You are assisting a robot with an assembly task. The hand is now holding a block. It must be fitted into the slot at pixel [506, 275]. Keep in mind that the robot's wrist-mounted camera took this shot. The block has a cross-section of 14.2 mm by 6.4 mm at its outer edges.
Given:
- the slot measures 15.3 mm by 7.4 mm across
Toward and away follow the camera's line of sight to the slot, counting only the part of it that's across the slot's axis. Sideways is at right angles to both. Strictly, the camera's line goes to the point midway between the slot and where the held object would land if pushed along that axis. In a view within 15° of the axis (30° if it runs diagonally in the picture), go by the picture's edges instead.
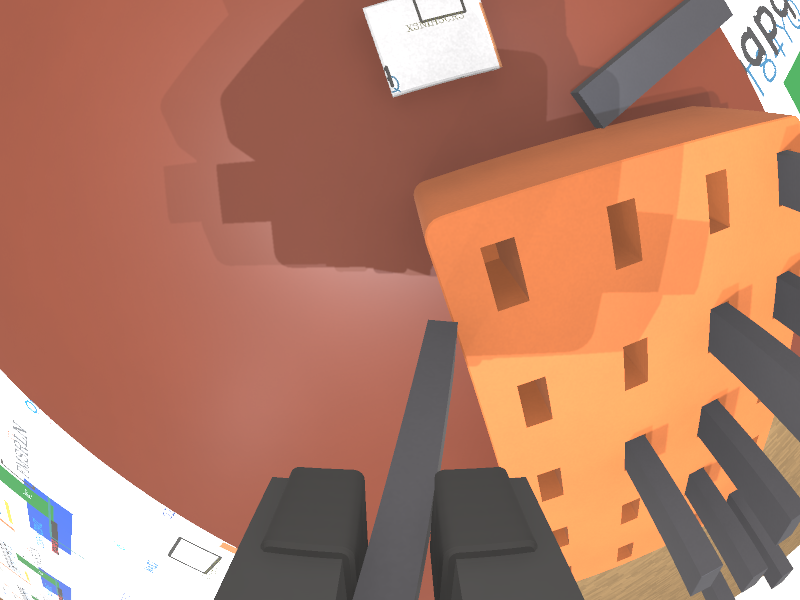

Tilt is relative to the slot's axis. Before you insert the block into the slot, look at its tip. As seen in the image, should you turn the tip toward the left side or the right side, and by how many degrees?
The left side, 12 degrees
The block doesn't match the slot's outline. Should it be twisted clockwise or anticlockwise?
anticlockwise
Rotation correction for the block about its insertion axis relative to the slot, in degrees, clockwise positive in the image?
-20
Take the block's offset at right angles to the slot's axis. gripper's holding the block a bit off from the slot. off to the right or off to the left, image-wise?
to the left
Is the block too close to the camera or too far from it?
Too far
